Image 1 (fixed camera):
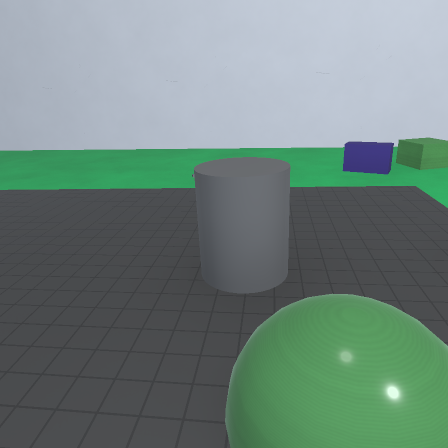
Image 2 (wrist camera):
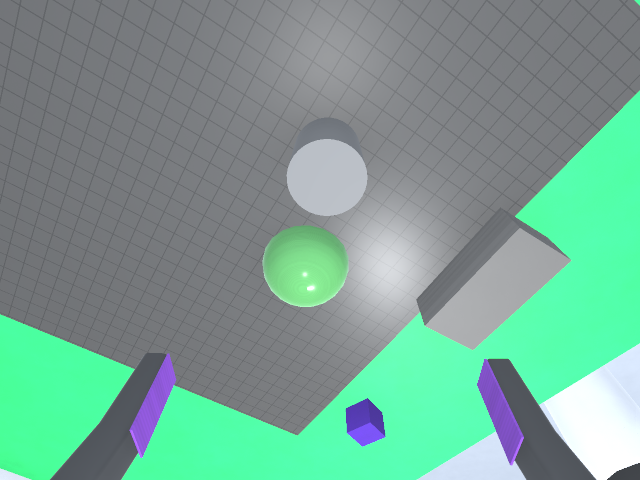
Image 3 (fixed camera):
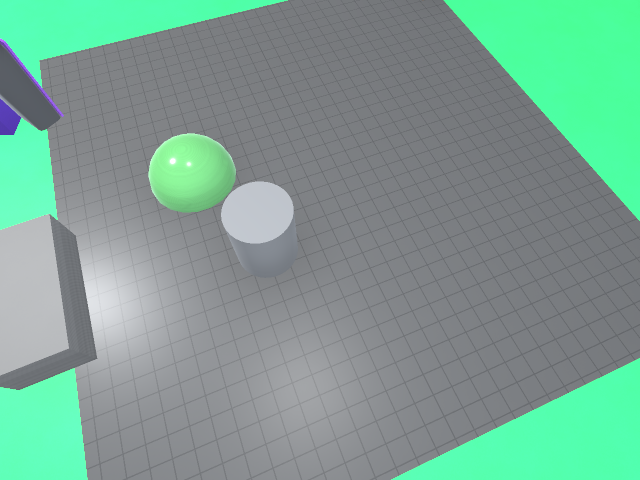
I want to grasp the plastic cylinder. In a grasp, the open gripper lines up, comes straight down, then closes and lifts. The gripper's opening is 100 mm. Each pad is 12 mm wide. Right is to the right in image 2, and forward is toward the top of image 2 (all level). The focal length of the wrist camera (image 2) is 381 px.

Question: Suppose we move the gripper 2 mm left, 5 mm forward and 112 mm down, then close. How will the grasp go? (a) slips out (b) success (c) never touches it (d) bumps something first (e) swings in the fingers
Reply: a

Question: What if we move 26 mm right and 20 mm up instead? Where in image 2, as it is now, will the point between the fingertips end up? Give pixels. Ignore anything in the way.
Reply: (417, 425)

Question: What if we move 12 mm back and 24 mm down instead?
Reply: (325, 344)
